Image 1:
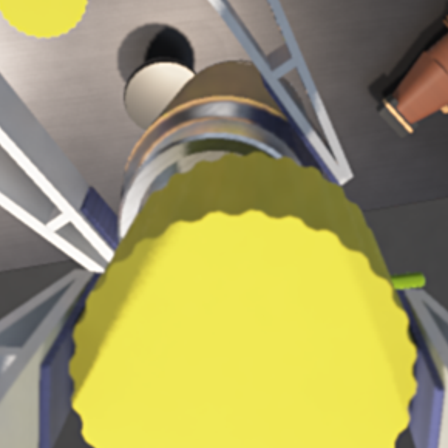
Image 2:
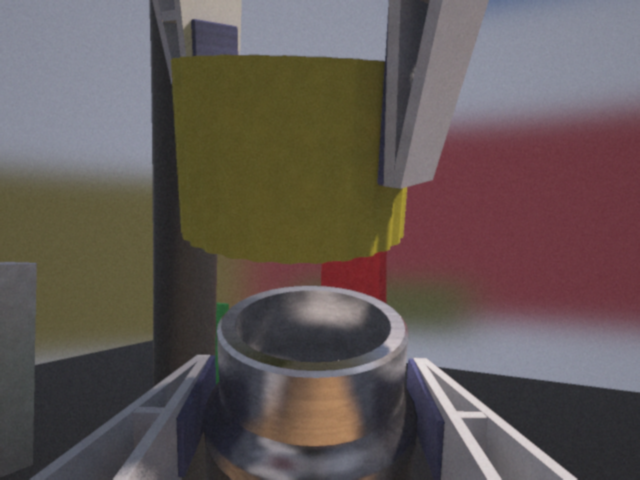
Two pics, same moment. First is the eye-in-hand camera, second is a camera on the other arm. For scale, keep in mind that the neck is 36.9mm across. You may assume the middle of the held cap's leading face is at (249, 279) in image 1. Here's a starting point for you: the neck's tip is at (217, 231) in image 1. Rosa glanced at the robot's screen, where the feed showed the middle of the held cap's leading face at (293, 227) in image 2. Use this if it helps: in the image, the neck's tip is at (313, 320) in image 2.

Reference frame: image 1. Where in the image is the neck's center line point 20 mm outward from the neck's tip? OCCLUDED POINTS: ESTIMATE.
(208, 273)

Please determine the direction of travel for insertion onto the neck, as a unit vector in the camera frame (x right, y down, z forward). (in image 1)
[-0.01, -0.17, 0.98]

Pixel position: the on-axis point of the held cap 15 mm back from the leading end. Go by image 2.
(294, 149)

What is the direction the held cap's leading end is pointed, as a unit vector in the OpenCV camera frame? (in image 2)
[-0.03, 0.96, 0.29]

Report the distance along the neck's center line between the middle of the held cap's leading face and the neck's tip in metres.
0.0174 m

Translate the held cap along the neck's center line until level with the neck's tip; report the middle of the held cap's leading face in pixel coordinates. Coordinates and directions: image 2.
(292, 308)

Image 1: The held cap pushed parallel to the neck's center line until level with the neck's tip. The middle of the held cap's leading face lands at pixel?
(252, 241)

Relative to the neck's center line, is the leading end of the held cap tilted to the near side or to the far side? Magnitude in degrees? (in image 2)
0 deg

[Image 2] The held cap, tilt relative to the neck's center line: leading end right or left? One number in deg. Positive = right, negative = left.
0

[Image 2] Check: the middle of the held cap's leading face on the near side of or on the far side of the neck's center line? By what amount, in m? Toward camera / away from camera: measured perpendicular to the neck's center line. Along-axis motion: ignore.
0.0054 m to the far side

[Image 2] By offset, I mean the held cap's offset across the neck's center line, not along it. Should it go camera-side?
Yes.
